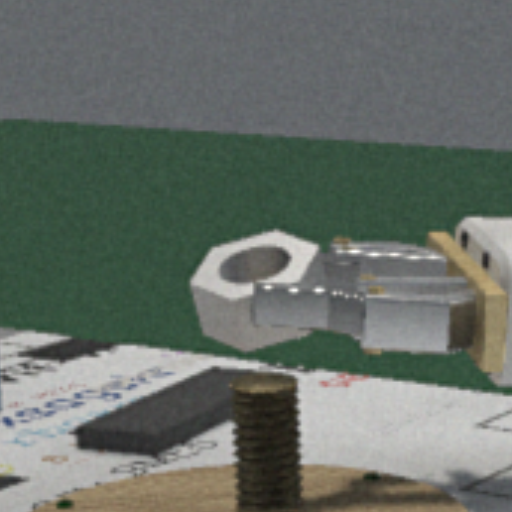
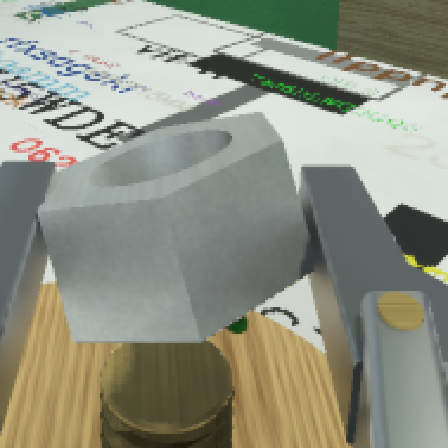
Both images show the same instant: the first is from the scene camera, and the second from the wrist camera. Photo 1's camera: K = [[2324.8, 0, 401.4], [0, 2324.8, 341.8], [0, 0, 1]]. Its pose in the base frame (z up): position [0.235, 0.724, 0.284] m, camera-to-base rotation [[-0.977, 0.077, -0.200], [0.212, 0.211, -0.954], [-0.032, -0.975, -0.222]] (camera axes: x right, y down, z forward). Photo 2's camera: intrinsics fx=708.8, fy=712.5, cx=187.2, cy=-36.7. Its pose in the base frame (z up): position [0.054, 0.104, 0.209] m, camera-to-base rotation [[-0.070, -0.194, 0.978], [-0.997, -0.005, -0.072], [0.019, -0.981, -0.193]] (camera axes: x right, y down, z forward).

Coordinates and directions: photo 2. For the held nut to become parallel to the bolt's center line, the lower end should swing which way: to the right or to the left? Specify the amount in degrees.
17° left
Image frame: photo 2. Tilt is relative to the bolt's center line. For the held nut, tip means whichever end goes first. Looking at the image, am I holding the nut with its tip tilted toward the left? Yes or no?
No
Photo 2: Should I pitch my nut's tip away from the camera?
Yes.
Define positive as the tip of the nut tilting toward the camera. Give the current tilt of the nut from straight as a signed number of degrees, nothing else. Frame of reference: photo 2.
11
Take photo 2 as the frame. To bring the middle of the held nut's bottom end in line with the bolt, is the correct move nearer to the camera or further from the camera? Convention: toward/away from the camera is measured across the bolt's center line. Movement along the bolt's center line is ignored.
Further
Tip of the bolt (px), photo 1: (264, 379)
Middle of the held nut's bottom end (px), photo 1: (267, 316)
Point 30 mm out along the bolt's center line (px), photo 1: (259, 274)
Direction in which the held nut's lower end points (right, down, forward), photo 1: [0.18, 0.84, 0.51]
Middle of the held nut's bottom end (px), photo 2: (193, 275)
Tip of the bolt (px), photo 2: (167, 372)
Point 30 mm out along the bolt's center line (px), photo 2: (170, 181)
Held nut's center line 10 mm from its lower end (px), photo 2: (174, 205)
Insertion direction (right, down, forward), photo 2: [-0.02, 0.98, 0.19]
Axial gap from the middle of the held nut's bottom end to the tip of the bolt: 17.2 mm
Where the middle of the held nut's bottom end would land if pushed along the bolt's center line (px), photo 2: (191, 383)
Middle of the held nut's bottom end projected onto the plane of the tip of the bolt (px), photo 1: (270, 376)
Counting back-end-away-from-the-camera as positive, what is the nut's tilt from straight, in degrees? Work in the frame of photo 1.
-18 degrees
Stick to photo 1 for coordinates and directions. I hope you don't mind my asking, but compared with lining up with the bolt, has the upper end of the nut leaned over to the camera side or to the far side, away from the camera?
Camera side
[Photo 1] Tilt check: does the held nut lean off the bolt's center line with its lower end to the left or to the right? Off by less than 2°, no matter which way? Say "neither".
Right
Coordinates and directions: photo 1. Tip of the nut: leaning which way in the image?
Right
